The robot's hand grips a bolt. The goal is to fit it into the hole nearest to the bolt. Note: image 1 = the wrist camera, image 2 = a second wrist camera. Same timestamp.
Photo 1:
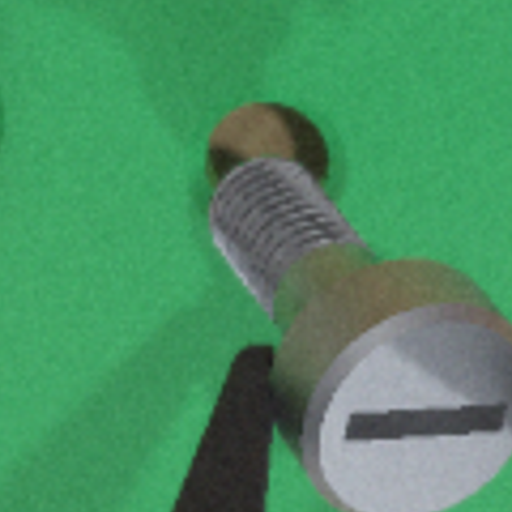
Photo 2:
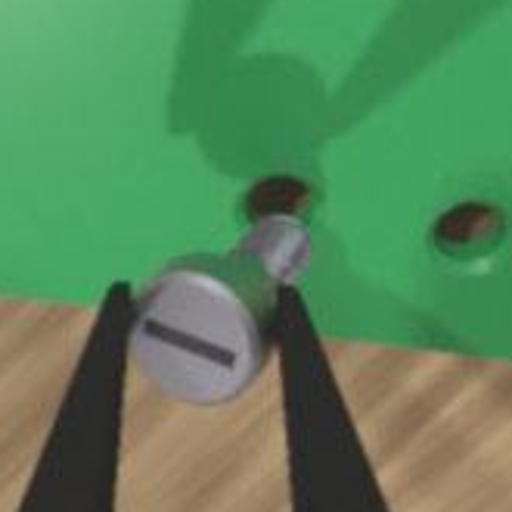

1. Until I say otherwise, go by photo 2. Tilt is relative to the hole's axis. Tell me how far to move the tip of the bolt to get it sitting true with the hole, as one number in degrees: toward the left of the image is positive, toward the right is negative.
22°

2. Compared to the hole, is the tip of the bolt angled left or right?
Right.

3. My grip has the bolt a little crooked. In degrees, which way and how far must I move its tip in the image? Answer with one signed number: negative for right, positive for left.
22°

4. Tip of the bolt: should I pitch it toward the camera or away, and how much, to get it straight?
Toward, 14°

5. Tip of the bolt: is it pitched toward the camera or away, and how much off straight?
Away, 14°
